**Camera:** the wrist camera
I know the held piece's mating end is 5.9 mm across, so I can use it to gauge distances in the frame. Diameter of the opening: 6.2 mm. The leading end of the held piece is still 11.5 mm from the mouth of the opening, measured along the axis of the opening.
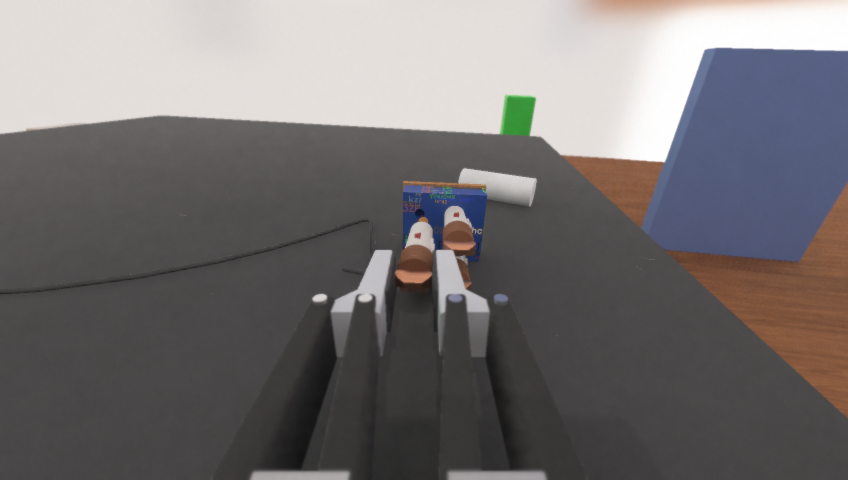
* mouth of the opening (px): [419, 213]
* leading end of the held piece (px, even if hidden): [423, 221]
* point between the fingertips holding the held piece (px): [414, 268]
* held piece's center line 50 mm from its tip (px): [415, 268]
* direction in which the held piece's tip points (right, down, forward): [0.07, -0.49, 0.87]
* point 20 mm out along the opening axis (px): [418, 226]
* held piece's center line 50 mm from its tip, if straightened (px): [420, 263]
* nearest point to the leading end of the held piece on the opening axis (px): [418, 220]
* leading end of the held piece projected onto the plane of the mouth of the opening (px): [424, 213]
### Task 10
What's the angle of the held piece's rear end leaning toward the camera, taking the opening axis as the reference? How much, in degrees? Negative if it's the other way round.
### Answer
-3.6
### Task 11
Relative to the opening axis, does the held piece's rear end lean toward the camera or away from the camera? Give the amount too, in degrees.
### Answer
away, 3.6°
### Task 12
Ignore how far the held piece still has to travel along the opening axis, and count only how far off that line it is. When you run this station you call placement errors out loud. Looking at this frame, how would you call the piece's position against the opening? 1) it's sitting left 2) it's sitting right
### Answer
2
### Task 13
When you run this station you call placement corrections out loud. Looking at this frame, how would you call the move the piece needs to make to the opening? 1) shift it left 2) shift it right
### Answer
1
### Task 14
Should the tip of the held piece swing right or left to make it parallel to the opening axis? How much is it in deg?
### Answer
left, 2.2°
